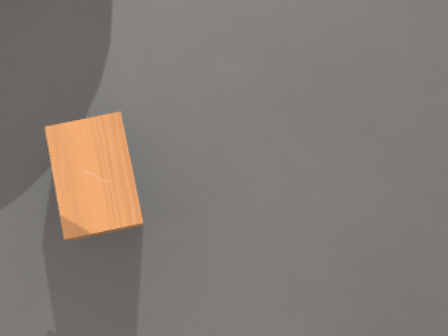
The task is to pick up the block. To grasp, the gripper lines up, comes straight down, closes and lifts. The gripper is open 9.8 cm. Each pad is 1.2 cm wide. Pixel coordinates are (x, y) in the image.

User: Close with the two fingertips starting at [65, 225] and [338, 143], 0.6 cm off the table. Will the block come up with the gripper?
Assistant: No.
